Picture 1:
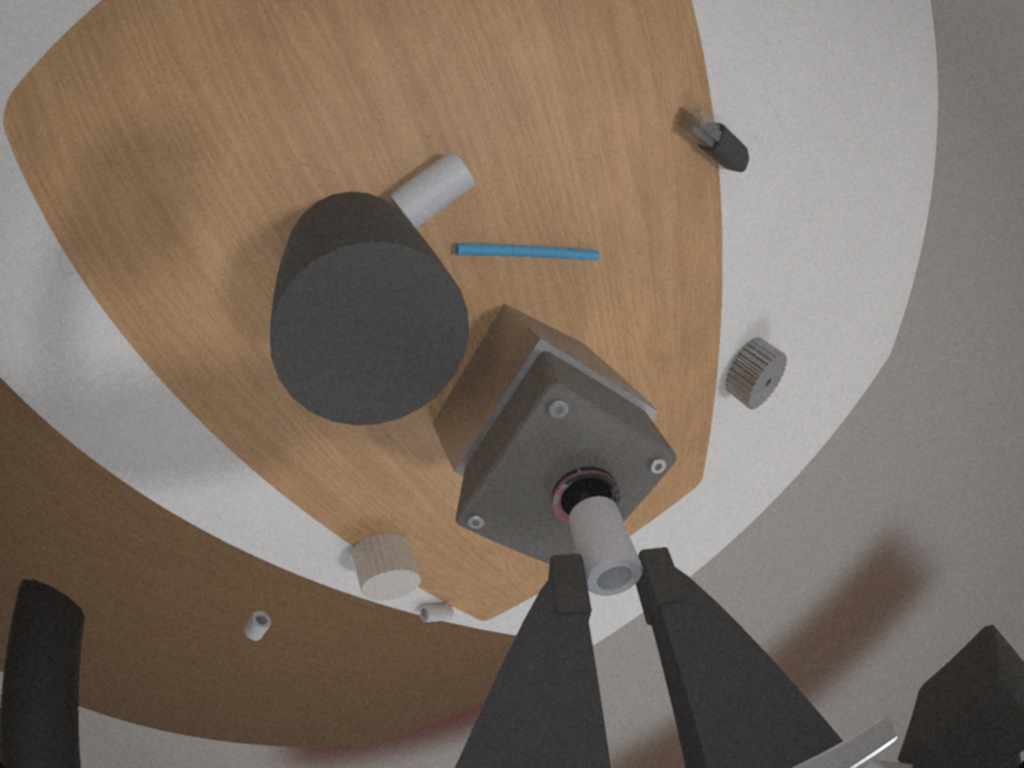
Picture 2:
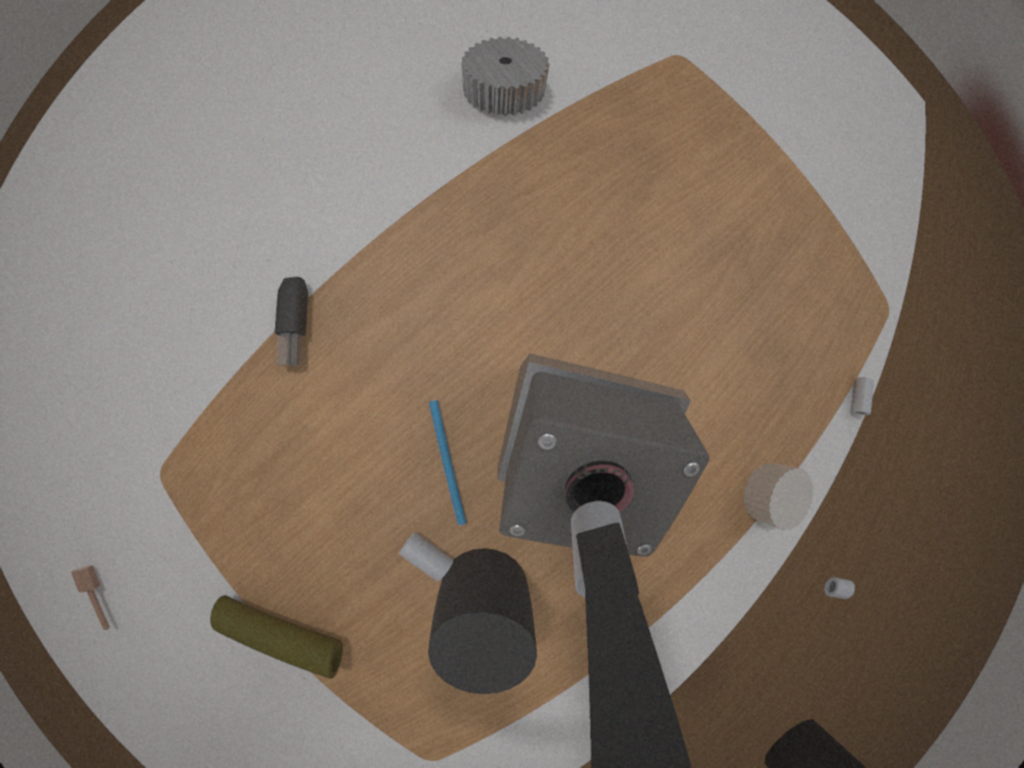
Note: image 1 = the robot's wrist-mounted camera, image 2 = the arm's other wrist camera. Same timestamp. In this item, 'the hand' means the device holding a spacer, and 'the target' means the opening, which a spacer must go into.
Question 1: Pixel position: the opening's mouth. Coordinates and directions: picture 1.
x=586, y=501

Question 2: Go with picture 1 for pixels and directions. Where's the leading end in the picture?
x=593, y=516

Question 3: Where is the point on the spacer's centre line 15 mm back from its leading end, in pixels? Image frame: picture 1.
x=607, y=556

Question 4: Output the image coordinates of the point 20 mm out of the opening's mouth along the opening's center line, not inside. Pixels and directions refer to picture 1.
x=599, y=549

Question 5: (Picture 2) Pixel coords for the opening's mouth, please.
x=599, y=495

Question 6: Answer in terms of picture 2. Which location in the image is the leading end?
x=595, y=520

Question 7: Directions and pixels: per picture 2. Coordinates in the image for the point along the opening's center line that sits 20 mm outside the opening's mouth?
x=608, y=548

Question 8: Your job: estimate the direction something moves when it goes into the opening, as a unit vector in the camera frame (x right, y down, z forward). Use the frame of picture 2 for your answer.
[0.07, -0.42, 0.91]

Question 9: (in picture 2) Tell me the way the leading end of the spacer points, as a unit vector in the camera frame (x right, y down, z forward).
[0.07, -0.37, 0.93]

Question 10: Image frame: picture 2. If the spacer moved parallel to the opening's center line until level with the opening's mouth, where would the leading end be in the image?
x=592, y=496

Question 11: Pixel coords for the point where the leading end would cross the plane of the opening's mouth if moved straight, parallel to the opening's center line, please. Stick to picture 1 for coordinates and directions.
x=587, y=495

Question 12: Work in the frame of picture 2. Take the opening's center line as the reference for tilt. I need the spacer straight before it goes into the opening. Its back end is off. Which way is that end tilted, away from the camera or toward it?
Toward the camera.

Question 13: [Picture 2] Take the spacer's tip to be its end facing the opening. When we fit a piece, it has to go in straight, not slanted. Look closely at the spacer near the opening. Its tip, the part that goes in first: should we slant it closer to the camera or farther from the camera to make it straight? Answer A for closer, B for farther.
A
